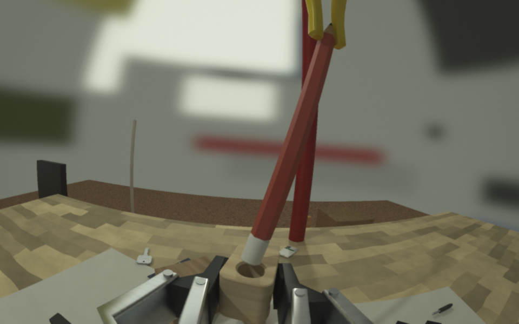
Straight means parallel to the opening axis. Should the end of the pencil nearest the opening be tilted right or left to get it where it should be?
right
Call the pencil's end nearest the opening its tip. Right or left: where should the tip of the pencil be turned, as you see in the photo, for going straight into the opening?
right
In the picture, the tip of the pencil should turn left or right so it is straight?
right
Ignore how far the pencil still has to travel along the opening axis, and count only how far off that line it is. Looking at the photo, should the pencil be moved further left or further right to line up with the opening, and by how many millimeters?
Further right, 1 mm
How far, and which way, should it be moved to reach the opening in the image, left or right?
1 mm right
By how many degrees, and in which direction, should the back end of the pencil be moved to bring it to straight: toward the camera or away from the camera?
6°, toward the camera
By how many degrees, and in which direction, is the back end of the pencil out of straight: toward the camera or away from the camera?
6°, away from the camera
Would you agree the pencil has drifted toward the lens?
No
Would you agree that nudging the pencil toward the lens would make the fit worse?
No
